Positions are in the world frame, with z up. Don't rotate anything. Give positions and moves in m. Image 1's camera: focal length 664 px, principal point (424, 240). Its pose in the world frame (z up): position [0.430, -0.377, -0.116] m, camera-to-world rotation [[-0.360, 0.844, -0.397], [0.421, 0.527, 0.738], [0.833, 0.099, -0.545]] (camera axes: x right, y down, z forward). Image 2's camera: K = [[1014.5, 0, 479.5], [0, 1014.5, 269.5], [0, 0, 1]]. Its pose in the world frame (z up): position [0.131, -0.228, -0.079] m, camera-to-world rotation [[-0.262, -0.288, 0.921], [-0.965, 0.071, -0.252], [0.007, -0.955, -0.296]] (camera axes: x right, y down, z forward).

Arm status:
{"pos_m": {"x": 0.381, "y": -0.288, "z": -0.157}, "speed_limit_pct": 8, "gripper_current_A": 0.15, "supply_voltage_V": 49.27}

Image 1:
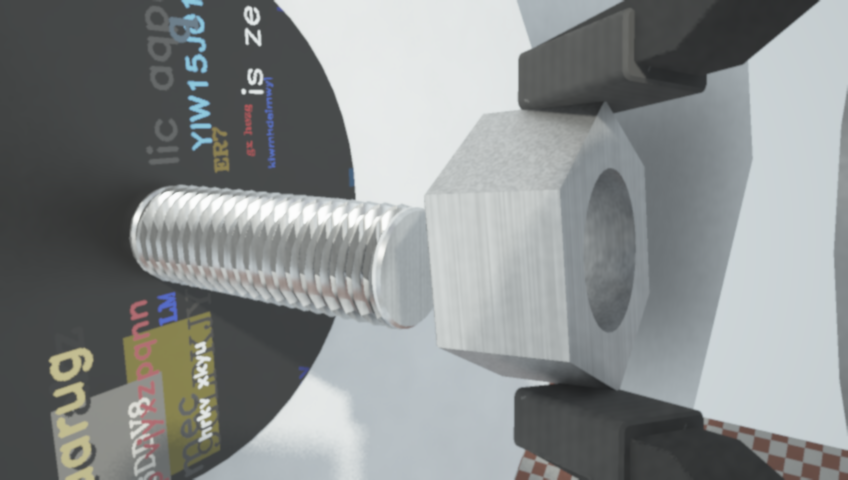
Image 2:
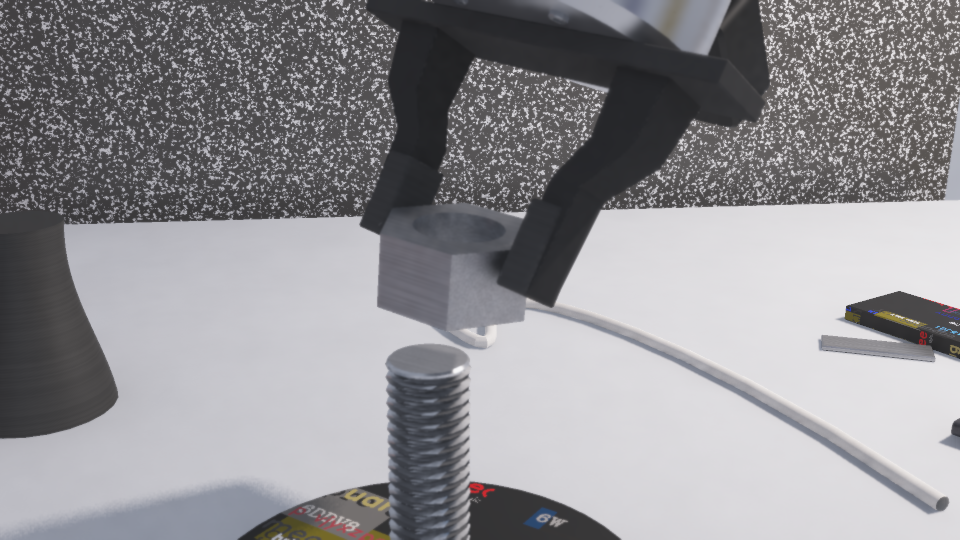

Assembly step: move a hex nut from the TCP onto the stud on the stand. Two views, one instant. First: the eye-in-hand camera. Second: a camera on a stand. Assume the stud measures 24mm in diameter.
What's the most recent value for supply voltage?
49.27 V
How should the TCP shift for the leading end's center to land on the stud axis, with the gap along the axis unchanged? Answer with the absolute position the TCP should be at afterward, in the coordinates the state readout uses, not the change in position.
{"x": 0.384, "y": -0.281, "z": -0.157}
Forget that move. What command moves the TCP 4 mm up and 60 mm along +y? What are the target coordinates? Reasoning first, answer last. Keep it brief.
Now at {"x": 0.381, "y": -0.288, "z": -0.157}
Move by {"x": 0.000, "y": 0.060, "z": 0.004}
x: 0.381 + 0.000 = 0.381
y: -0.288 + 0.060 = -0.228
z: -0.157 + 0.004 = -0.153
Answer: {"x": 0.381, "y": -0.228, "z": -0.153}
